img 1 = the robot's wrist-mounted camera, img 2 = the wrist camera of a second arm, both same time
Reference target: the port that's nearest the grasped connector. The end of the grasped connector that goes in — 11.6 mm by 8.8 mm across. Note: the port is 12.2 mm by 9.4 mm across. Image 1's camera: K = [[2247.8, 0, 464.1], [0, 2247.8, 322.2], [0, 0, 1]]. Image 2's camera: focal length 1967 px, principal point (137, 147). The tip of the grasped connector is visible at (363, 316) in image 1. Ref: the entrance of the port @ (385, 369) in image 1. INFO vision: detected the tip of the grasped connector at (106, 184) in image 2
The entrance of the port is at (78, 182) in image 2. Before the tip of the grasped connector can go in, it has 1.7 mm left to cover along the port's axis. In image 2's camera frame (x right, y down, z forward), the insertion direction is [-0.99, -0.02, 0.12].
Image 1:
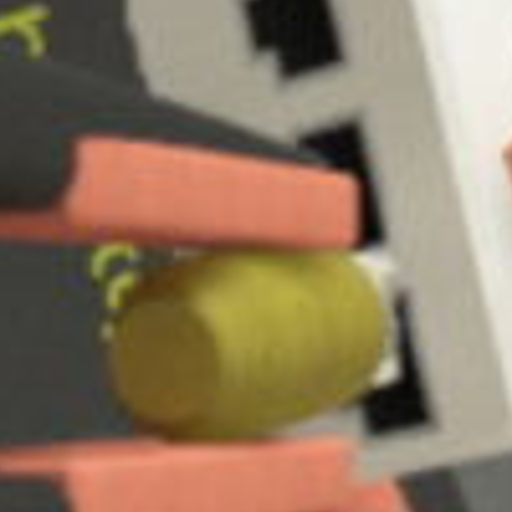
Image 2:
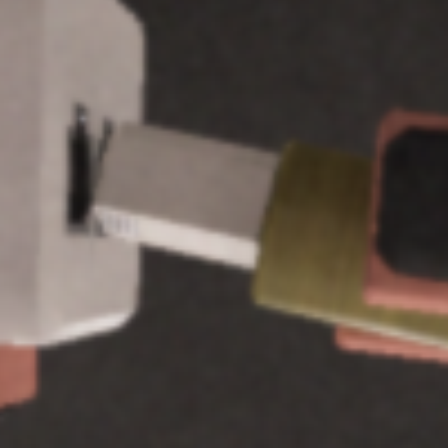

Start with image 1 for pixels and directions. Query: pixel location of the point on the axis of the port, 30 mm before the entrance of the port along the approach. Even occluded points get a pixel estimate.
(212, 412)
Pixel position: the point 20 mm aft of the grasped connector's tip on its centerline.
(291, 332)
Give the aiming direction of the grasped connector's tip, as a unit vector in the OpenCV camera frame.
[0.27, -0.07, 0.96]
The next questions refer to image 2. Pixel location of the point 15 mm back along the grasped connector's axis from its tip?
(269, 221)
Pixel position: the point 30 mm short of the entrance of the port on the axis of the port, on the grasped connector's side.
(427, 189)
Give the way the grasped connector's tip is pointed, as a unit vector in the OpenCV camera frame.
[-0.97, -0.22, 0.14]
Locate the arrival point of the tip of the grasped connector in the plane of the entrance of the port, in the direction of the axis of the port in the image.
(87, 184)
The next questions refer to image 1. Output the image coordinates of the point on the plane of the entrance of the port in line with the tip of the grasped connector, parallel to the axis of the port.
(371, 315)
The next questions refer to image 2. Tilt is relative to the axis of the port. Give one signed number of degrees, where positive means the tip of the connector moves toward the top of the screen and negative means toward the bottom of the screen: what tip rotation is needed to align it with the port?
-12
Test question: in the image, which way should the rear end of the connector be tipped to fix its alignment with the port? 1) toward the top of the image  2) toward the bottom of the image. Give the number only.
1
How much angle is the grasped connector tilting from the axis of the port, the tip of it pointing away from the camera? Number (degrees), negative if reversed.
1
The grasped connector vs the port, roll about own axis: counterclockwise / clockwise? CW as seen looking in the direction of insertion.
clockwise
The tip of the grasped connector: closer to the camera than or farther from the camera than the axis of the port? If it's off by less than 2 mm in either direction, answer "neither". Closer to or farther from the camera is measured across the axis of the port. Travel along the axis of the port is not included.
farther
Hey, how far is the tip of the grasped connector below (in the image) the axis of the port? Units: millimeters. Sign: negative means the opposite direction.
0.1
